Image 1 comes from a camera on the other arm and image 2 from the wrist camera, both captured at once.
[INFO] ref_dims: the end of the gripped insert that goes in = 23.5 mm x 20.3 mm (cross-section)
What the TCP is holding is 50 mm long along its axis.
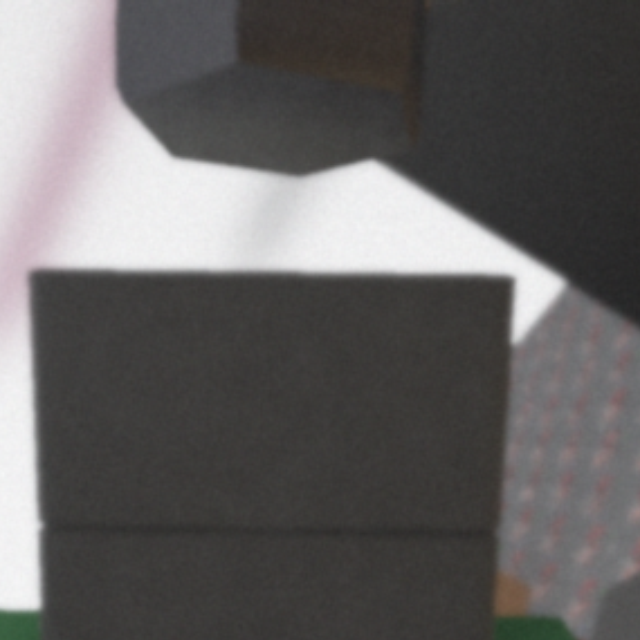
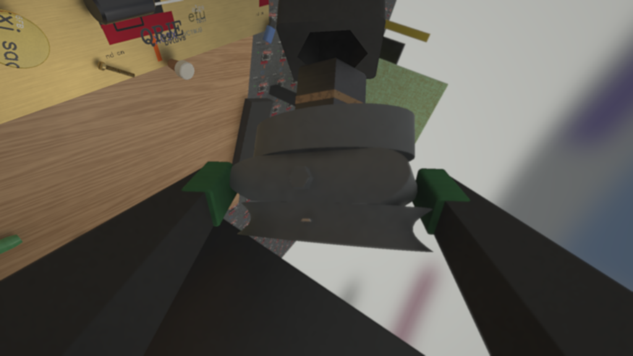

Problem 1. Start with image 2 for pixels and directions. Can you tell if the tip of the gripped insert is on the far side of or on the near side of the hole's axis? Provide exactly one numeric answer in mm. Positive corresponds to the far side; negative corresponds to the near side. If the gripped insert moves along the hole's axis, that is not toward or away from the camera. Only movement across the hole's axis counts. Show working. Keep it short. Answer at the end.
Image 2: tip at [330, 80], hole at [331, 55]
Image 1: tip at [274, 129], hole at [271, 307]
Let g be the gap along the axis, d the offset away from image 2's camera, and s the offset to the right in image 2
s ≈ -0.3 mm
In image 2 it looks 7.3 mm out along the axis: 0.78 g + 0.62 d = 7.3
In image 1 it looks 12.3 mm out along the axis: 0.99 g - 0.16 d - 0.01 s = 12.3
Solving: g = 11.9 mm, d = -3.2 mm
So: -3.2
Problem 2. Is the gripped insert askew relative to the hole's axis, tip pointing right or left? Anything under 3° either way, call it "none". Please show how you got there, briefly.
Tip at [330, 80]
50 mm back along its center line: [319, 240]
If it were straight, that would be at [324, 241]
The difference has a component of 5.1 px left
At about 3.58 px/mm, that's 5.1 / 3.58 = 1.4 mm
Its tail end leans asin(1.4 / 50) = 2° that way, so its tip points right
So: none
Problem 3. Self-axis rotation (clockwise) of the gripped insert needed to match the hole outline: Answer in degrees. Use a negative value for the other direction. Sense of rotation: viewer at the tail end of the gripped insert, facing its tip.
18
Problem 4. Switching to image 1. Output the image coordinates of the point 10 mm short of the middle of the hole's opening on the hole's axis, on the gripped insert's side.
[273, 172]
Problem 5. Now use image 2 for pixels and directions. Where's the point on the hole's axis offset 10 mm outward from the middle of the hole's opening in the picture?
[331, 81]
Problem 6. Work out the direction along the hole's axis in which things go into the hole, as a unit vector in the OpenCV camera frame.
[0.04, -0.98, 0.21]
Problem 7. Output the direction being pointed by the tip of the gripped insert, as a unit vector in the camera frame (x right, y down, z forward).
[0.07, -0.98, 0.20]
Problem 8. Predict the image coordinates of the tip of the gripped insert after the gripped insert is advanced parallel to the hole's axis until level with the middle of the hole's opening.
[331, 48]
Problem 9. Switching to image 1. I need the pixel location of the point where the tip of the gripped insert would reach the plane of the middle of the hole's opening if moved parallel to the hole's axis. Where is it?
[271, 300]
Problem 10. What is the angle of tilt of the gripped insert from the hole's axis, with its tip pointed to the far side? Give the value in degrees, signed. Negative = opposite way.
-1
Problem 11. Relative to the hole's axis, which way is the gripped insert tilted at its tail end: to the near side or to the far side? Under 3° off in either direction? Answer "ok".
ok
